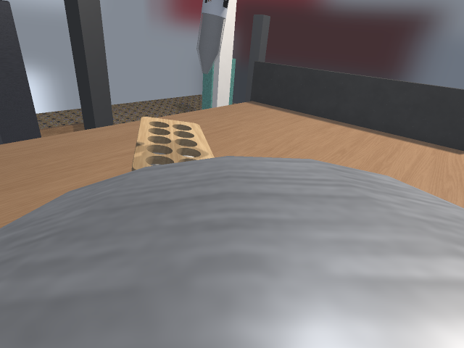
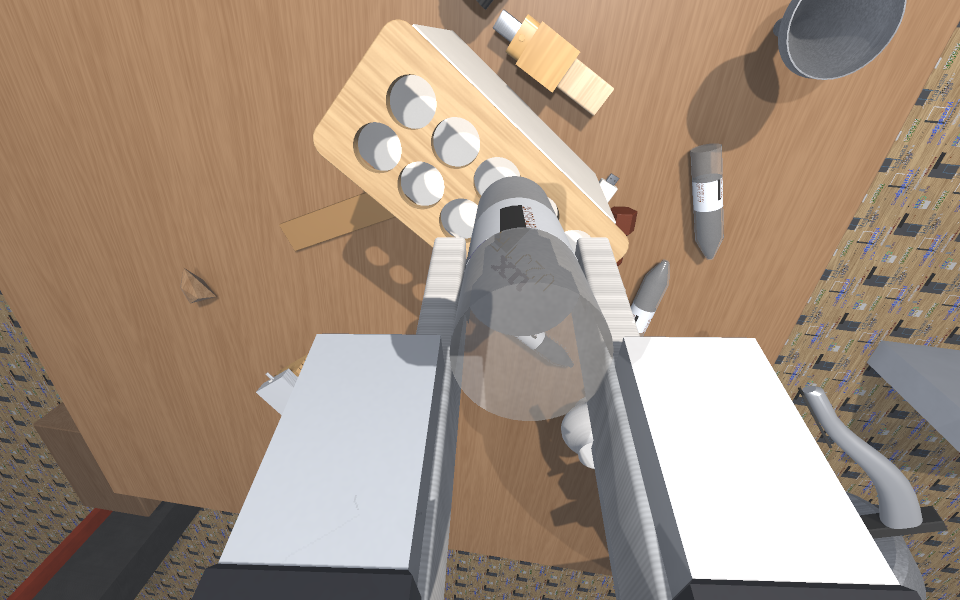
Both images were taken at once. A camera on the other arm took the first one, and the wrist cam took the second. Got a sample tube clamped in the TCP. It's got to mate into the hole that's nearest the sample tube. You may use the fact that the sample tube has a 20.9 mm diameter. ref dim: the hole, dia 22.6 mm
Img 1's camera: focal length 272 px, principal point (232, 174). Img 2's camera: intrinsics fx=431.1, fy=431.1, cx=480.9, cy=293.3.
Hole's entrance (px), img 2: (497, 181)
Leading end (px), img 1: (204, 73)
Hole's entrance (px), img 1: (186, 142)
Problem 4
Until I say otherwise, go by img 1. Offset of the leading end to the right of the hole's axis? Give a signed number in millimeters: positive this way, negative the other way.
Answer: 8
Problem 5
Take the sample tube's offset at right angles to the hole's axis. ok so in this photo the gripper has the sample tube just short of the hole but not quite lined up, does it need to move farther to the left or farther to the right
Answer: farther to the left
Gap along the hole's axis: 68 mm
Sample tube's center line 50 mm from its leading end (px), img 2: (517, 249)
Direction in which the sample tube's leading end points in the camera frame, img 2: [0.04, -0.42, 0.91]
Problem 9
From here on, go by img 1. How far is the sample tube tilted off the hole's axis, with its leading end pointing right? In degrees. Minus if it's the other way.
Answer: 0
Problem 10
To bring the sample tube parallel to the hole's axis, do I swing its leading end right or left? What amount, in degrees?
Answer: 0°
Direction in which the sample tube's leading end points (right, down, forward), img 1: [-0.20, 0.89, 0.41]
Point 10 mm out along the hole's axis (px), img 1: (187, 133)
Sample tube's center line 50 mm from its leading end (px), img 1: (214, 11)
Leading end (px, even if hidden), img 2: (512, 199)
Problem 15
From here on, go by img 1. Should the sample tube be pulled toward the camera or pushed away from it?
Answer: pulled
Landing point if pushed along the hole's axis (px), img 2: (508, 167)
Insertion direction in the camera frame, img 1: [-0.20, 0.89, 0.41]
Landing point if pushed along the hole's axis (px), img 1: (194, 143)
